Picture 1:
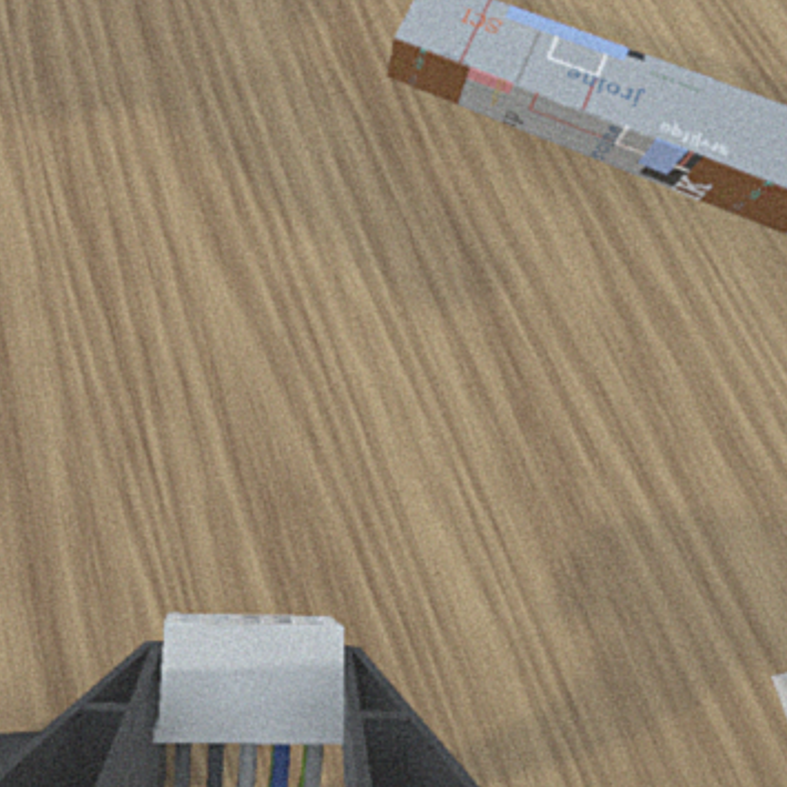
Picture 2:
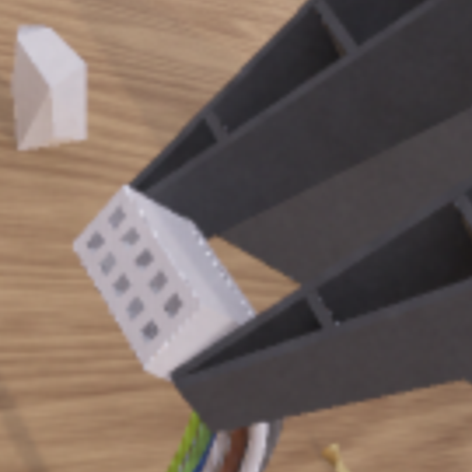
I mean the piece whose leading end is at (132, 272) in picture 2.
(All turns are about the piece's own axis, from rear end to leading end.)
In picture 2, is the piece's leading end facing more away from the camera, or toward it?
toward
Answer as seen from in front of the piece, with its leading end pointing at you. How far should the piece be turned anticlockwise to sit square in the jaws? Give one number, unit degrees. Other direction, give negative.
-7
